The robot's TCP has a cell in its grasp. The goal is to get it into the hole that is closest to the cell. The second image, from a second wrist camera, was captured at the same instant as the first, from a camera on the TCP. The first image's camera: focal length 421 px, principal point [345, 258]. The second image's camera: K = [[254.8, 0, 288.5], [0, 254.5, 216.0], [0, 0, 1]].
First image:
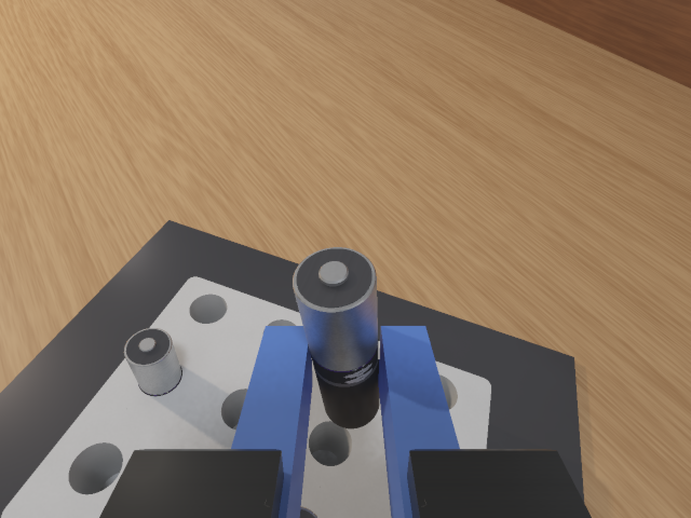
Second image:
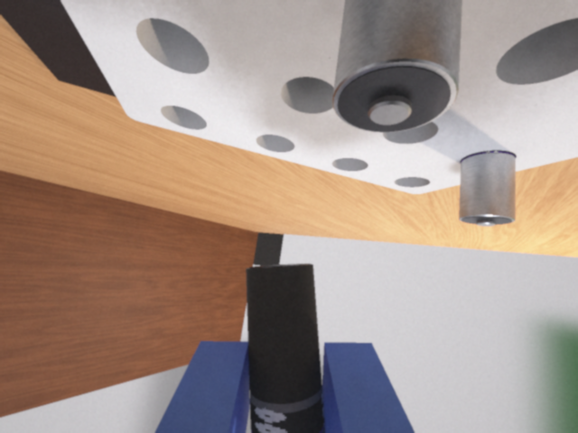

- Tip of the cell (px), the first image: [351, 401]
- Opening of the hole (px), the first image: [330, 442]
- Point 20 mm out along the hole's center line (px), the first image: [337, 419]
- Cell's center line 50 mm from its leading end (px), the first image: [334, 276]
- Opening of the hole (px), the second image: [309, 97]
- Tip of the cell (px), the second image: [279, 265]
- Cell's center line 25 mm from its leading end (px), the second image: [286, 393]
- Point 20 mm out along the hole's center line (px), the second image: [298, 171]
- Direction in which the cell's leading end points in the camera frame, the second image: [-0.06, -0.98, 0.16]
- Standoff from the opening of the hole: 42.8 mm
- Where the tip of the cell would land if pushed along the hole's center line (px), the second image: [306, 85]
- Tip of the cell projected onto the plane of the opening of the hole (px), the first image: [333, 456]
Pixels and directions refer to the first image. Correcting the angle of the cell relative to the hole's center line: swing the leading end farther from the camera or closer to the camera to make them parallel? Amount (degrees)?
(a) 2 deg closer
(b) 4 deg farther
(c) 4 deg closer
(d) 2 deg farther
c
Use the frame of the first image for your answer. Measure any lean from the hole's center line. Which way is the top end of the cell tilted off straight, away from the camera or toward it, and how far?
Toward the camera, 4 degrees
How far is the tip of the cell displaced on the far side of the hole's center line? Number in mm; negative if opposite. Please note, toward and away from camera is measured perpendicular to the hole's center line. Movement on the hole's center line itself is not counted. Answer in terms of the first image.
-3.8
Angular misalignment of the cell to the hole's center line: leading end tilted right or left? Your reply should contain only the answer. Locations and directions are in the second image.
Left
